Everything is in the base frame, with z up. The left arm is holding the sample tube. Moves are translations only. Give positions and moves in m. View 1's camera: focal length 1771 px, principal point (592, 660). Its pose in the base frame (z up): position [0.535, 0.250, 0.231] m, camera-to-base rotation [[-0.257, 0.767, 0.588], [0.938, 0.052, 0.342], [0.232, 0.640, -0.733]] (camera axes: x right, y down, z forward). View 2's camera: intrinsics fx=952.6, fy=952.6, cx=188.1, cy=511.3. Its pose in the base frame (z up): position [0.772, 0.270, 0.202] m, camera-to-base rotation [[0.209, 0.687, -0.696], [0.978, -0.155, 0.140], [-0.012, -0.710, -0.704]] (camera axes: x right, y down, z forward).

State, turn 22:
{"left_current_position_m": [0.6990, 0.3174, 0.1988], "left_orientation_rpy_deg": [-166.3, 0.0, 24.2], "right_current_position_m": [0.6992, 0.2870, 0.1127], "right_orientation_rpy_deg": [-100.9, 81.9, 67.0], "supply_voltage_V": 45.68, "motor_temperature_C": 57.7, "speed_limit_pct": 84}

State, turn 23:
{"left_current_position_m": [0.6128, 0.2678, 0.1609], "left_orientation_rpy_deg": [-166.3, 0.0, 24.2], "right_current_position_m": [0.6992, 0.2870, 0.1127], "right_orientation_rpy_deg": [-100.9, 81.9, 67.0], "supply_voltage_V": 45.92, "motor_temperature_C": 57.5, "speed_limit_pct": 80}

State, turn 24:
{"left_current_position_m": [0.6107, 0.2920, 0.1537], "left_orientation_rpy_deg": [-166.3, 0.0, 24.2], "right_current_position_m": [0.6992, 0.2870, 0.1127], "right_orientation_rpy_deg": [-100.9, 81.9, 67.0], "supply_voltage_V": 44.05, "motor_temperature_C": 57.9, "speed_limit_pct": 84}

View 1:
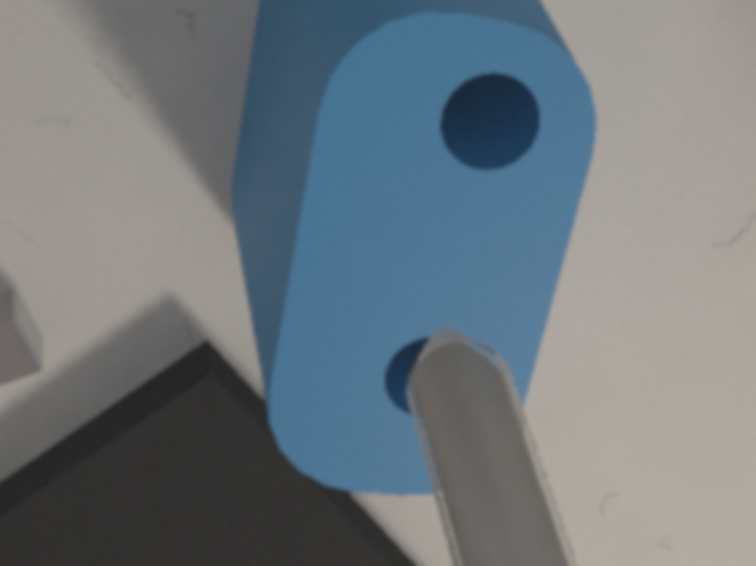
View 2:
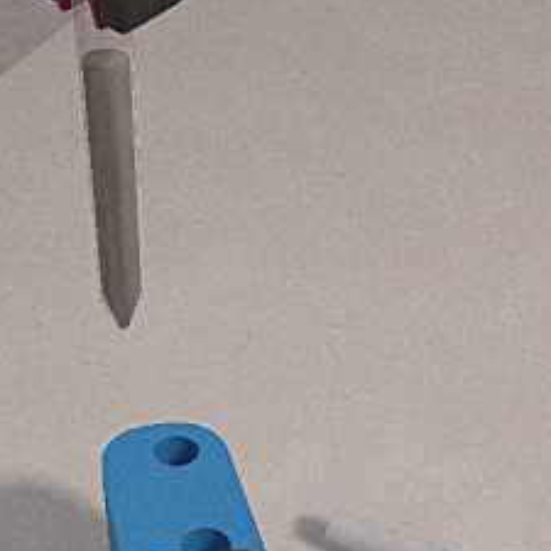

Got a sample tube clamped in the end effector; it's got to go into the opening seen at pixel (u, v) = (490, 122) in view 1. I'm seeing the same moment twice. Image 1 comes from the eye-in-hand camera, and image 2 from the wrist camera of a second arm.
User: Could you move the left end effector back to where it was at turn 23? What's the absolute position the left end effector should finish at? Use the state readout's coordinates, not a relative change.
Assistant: [0.6128, 0.2678, 0.1609]
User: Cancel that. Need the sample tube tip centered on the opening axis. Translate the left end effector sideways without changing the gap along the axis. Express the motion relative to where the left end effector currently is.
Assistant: [-0.0050, 0.0110, 0.0000]
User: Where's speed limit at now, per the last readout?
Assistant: 84%
